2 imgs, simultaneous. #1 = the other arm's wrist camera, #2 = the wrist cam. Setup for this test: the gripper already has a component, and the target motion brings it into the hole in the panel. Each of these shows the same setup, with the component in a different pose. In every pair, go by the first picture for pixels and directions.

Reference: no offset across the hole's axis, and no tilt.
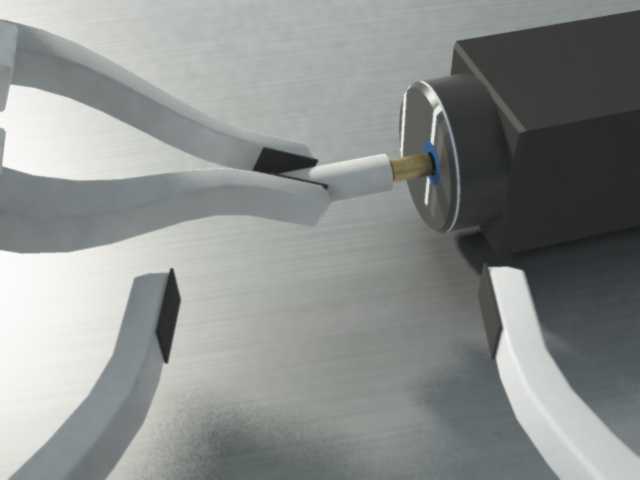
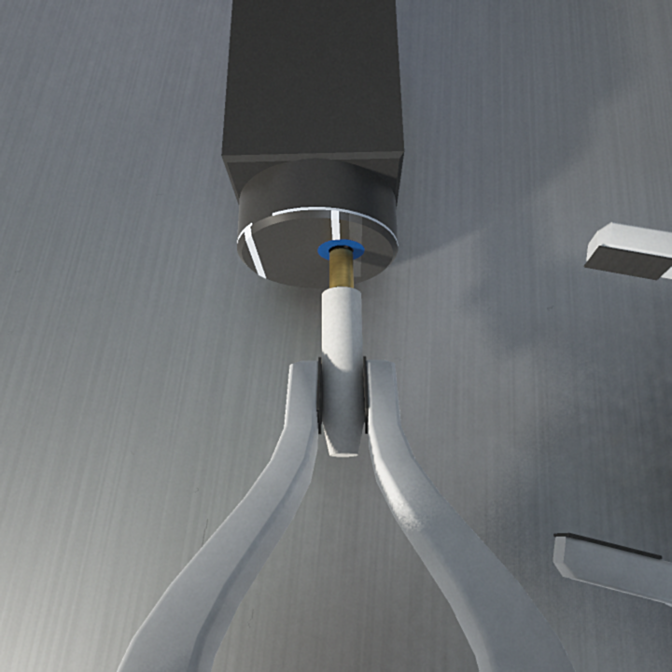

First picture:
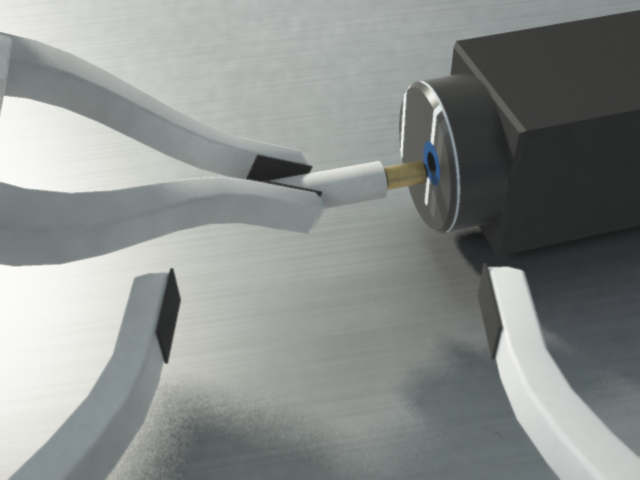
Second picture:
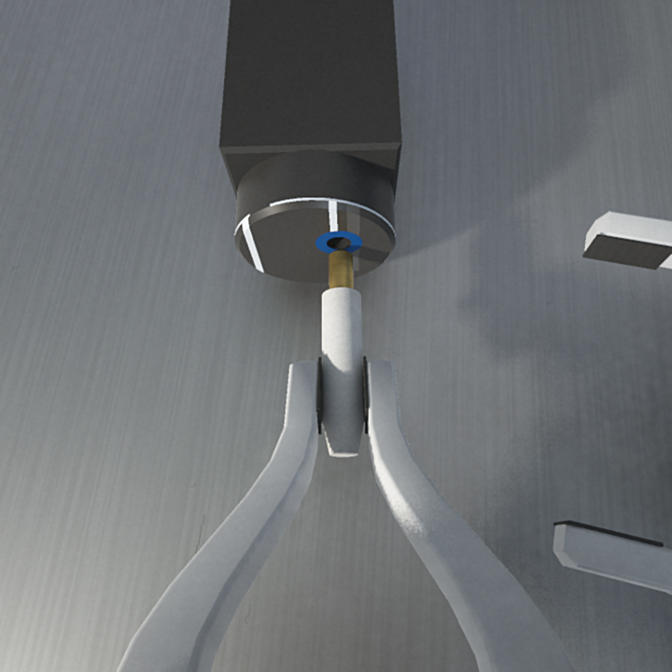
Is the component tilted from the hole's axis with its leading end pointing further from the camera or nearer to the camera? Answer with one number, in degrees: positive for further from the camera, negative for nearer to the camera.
1

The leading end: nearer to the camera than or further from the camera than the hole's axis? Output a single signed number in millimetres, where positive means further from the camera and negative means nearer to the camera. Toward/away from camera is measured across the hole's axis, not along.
1
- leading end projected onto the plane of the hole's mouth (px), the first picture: (431, 170)
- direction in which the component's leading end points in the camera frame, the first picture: [0.97, -0.19, 0.16]
